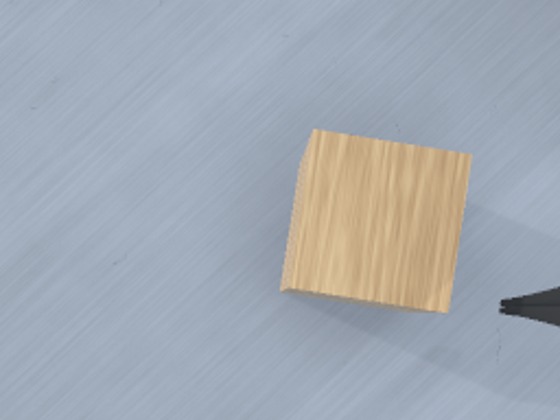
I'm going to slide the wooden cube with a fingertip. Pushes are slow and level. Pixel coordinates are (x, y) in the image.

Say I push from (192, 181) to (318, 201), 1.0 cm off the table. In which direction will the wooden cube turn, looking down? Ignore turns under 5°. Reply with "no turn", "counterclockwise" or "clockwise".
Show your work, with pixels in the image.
In the image, it goes mostly right.
The center of mass is at (365, 230). Projected to the push's height, it's at (358, 235).
The push's line passes above the center of mass.
Pushing right, above the center of mass, turns it clockwise.
Answer: clockwise
